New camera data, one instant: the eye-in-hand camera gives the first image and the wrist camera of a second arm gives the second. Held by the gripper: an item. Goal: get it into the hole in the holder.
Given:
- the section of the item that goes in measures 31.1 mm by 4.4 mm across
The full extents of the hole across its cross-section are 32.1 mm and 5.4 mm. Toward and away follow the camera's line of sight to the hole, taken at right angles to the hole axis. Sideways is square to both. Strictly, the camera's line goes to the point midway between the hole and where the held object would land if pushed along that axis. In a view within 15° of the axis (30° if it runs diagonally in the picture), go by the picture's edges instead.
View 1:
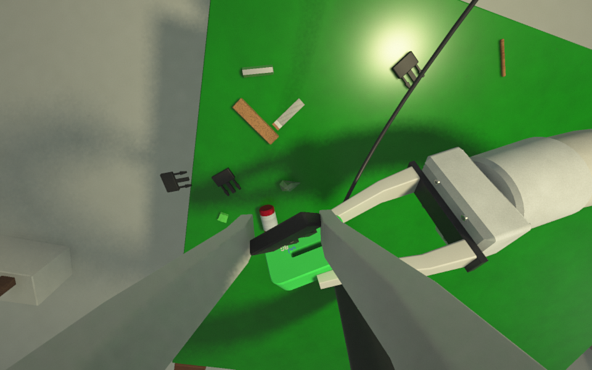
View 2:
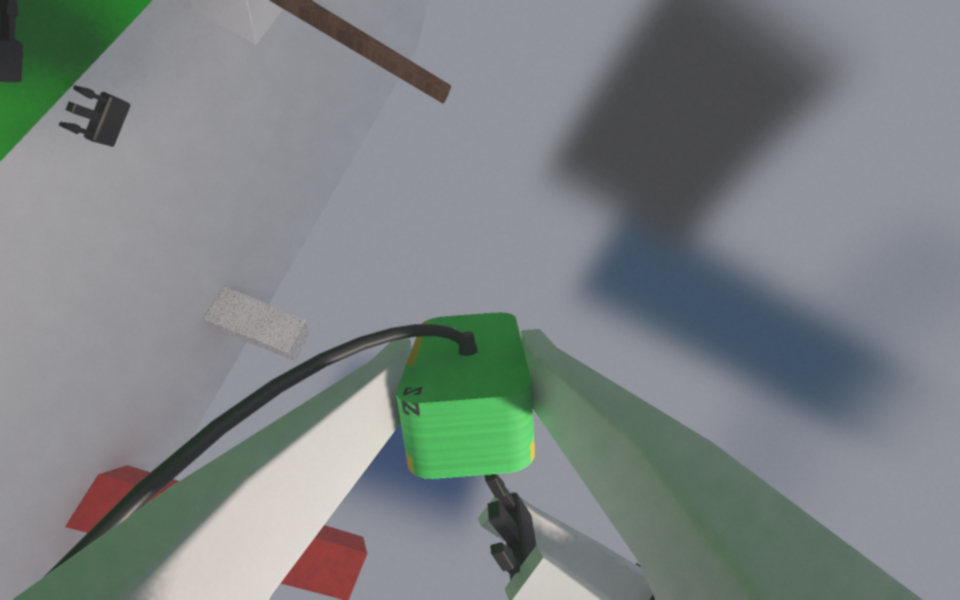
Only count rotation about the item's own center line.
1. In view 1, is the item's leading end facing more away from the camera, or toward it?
away

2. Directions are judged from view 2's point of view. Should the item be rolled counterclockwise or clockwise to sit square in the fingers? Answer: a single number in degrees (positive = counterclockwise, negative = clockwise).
+22

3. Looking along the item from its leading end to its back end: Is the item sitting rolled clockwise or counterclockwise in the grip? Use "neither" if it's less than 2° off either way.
clockwise
